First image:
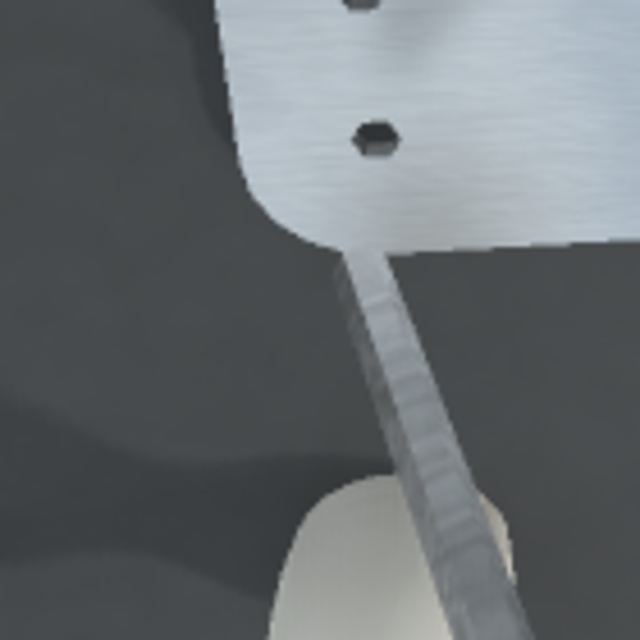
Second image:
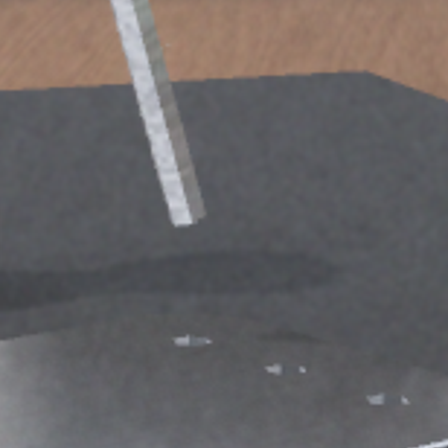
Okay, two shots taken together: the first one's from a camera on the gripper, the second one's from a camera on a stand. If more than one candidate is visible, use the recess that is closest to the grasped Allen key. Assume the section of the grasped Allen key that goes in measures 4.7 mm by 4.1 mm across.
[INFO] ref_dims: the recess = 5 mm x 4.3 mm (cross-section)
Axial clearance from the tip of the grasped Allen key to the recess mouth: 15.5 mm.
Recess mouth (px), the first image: x=376, y=139
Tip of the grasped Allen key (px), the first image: x=358, y=264
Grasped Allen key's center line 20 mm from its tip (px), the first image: x=420, y=435
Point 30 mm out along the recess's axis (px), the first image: x=327, y=401
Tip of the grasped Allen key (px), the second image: x=188, y=217
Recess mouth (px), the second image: x=192, y=341
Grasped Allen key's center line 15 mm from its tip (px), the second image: x=159, y=109
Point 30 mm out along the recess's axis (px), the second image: x=194, y=100
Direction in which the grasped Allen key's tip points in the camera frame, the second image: [0.28, 0.84, 0.46]
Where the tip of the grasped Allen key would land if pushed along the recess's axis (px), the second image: x=187, y=340
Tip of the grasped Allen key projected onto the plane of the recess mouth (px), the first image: x=380, y=143
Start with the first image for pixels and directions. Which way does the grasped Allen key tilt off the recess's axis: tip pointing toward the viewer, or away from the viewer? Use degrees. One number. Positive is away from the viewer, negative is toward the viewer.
8
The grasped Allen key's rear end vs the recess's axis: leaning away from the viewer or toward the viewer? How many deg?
8 degrees toward
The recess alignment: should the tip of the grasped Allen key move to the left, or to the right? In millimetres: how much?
0.5 mm left
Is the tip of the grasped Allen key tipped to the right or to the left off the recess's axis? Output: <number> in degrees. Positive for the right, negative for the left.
-20
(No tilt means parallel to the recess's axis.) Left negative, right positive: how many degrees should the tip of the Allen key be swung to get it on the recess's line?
20°
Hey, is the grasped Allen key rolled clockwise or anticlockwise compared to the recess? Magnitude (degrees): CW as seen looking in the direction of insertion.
Unclear from this view: probably between 2 degrees clockwise and 26 degrees anticlockwise. A closer look or another angle would help.
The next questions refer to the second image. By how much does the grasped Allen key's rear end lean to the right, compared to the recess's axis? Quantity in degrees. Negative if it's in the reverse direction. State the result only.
-14
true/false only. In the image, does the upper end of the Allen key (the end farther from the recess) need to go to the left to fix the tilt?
false
